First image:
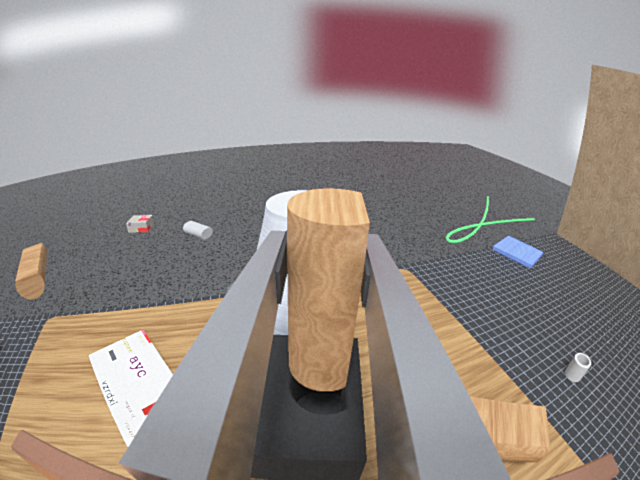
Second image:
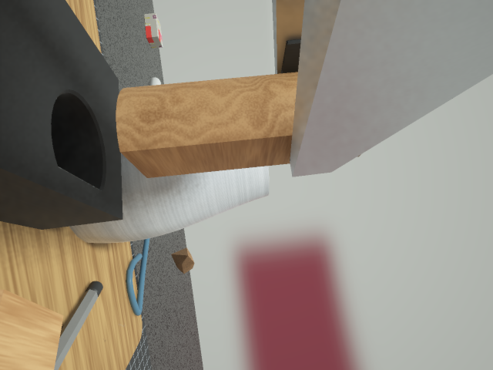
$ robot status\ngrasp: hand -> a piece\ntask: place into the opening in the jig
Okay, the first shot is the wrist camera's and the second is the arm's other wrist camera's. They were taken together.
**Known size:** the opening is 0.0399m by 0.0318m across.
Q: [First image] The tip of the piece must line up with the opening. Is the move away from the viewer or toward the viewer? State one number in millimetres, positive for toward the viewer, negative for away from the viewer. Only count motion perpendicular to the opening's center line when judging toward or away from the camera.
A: 0.3
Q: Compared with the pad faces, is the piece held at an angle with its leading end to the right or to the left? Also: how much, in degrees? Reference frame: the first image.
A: left, 1 degree
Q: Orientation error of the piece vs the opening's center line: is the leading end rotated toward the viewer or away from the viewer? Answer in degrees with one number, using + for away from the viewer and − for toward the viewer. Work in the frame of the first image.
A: -1
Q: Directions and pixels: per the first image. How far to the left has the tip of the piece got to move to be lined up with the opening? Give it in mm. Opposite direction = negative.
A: -1.0
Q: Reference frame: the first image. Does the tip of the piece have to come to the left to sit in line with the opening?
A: no
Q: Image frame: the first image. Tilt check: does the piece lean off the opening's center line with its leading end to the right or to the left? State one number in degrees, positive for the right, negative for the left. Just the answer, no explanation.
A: -1
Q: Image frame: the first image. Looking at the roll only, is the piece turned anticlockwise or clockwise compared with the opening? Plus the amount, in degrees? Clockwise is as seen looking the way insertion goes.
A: 0 degrees
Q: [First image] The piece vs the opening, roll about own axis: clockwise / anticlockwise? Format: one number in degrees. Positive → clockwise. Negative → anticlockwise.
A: 0
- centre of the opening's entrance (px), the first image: [325, 384]
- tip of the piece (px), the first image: [324, 363]
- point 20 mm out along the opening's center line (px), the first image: [326, 362]
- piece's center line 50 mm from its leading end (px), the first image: [330, 287]
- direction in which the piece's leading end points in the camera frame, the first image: [-0.04, 0.89, 0.46]
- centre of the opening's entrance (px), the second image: [83, 147]
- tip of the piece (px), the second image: [134, 139]
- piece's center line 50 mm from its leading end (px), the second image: [267, 126]
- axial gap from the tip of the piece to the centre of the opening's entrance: 18.9 mm
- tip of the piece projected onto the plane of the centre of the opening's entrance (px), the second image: [83, 145]
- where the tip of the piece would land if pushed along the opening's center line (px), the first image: [323, 383]
